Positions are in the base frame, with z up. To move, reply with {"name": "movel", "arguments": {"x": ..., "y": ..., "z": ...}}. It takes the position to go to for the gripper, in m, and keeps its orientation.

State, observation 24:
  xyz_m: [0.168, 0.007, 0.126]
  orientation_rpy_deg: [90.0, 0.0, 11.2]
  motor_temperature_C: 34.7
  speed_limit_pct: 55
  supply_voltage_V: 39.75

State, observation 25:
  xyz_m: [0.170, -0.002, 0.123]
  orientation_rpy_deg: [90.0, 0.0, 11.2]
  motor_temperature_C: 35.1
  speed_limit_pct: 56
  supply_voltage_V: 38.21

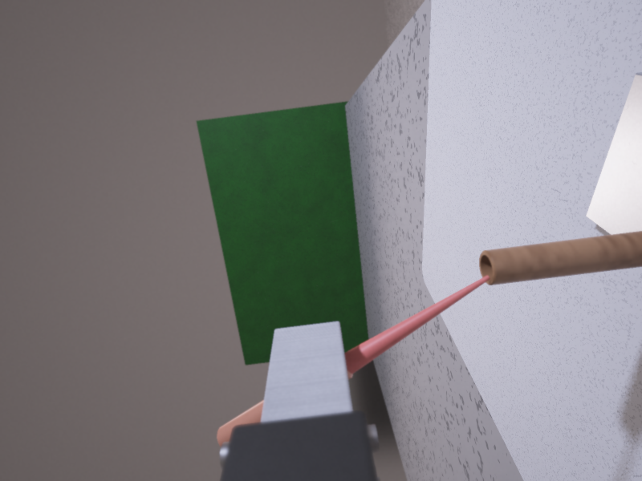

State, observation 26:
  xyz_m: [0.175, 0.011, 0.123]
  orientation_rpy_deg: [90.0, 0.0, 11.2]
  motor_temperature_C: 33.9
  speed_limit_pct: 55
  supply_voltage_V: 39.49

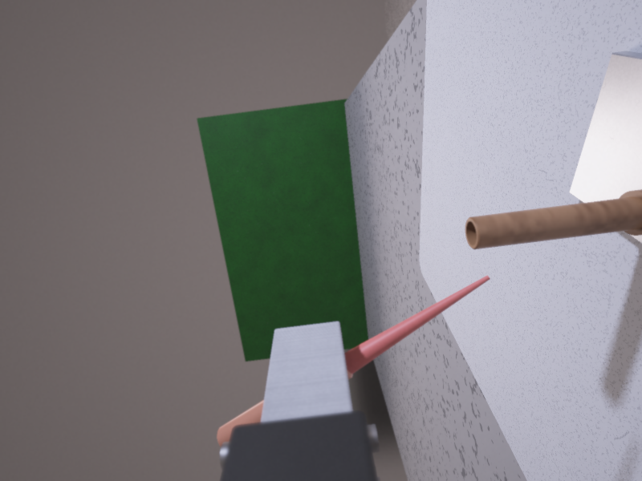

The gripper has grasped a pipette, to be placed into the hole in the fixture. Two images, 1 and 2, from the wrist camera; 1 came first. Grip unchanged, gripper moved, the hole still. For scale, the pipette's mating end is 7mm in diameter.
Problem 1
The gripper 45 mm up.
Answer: {"name": "movel", "arguments": {"x": 0.175, "y": 0.011, "z": 0.168}}
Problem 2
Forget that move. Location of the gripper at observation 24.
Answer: [0.168, 0.007, 0.126]
